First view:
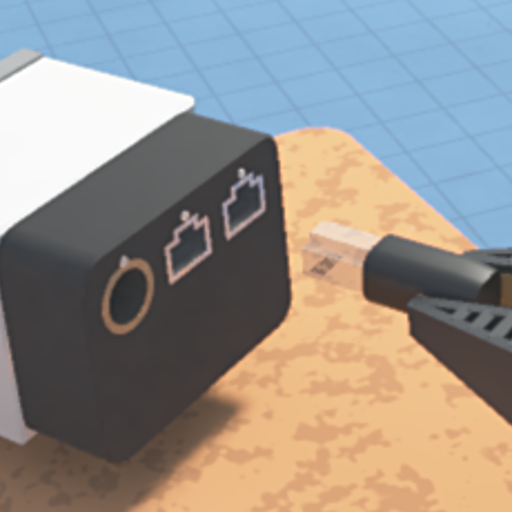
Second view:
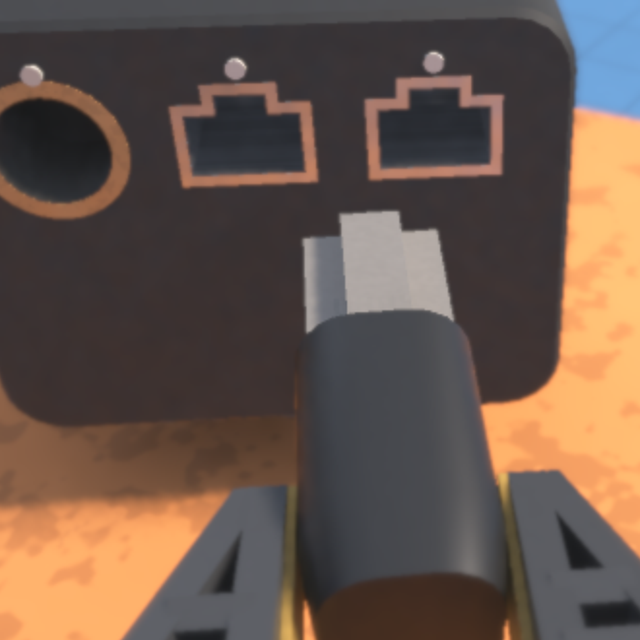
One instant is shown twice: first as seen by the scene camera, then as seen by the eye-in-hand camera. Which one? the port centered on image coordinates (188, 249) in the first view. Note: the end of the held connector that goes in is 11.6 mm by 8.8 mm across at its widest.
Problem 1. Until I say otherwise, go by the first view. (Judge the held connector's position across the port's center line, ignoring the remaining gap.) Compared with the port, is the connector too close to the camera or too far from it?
Too far
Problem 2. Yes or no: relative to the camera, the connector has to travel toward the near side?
Yes
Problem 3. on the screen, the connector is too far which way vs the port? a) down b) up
b
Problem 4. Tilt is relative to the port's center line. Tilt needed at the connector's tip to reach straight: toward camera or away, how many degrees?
Away, 2.8°
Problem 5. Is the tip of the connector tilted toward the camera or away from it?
toward
